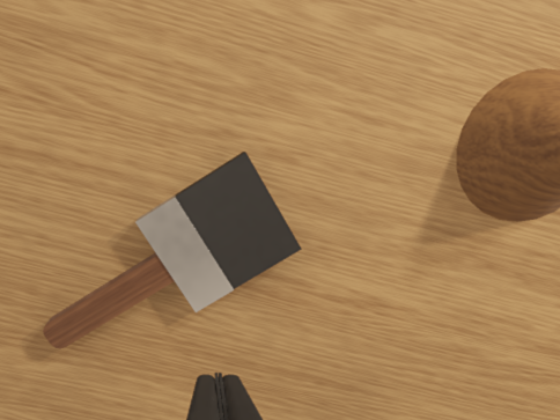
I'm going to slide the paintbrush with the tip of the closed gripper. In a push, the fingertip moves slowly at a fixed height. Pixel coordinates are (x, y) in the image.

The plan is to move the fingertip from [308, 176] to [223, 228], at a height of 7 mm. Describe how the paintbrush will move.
It slides along with almost no turn.
